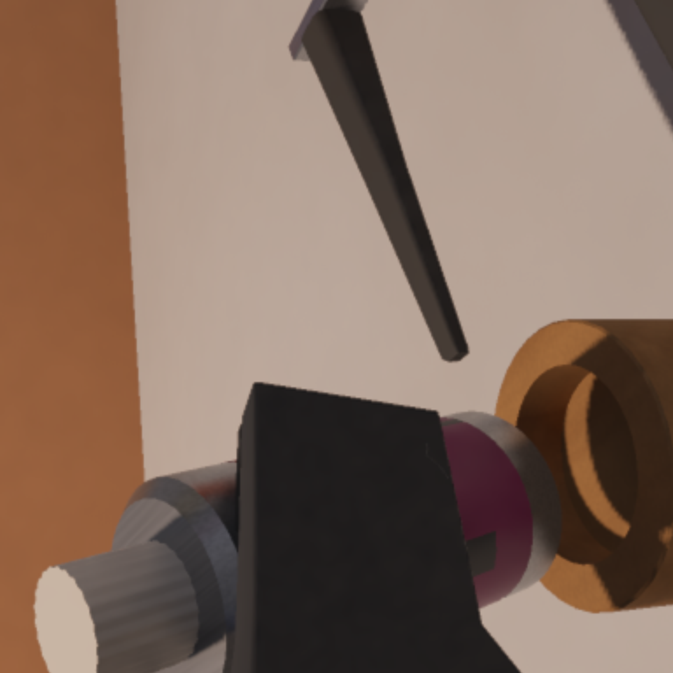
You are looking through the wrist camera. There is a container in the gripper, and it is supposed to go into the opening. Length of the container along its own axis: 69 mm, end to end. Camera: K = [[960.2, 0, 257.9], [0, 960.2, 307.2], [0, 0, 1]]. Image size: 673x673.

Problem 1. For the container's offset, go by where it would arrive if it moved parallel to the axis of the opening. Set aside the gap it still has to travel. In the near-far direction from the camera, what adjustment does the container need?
Move it nearer the camera.
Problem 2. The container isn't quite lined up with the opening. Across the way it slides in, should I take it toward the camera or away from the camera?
toward
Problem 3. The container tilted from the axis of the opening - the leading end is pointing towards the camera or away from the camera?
Away
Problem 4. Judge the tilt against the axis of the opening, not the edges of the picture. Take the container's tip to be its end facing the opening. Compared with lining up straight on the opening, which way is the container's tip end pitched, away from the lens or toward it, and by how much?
Away from the lens, 20°
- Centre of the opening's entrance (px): (569, 463)
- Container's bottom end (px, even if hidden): (490, 499)
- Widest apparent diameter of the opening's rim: 201 px
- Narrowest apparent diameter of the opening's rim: 121 px
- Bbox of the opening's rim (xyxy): [514, 365, 637, 564]
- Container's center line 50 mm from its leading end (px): (218, 584)
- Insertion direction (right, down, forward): [0.95, 0.00, 0.32]
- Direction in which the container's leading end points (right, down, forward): [0.77, -0.07, 0.63]
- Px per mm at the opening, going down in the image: 6.8
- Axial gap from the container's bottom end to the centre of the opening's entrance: 13.4 mm
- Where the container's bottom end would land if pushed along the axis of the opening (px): (567, 493)
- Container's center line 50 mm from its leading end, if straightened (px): (155, 523)
